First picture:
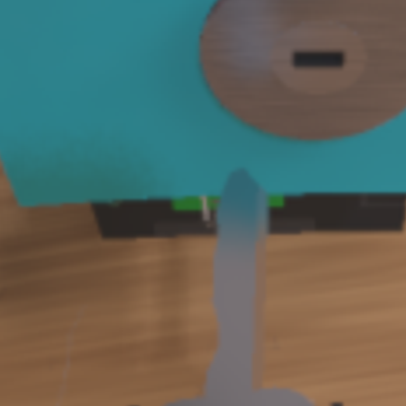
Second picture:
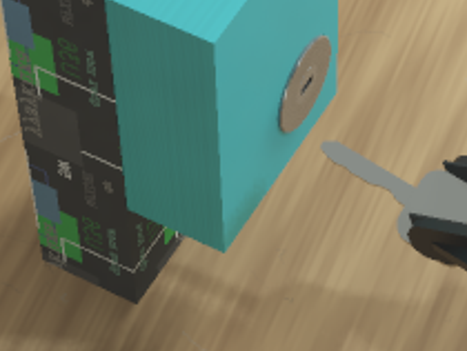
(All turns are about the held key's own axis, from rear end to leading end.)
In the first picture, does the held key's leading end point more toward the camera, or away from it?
away

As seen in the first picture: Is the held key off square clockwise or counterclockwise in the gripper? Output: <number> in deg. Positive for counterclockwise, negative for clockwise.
24

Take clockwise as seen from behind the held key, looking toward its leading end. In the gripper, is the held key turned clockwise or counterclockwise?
counterclockwise
